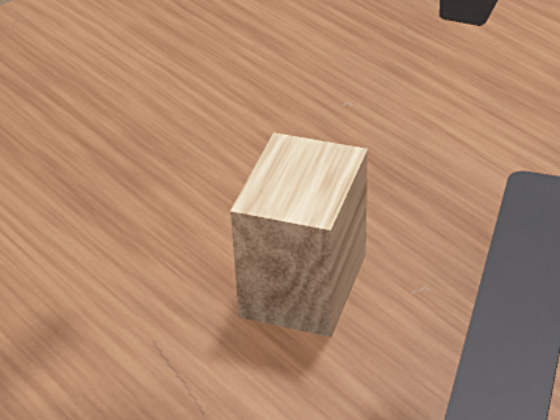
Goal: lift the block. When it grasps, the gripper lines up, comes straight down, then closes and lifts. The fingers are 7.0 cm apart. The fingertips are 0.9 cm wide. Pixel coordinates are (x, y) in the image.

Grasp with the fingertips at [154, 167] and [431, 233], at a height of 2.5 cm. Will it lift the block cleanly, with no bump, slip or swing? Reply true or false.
true
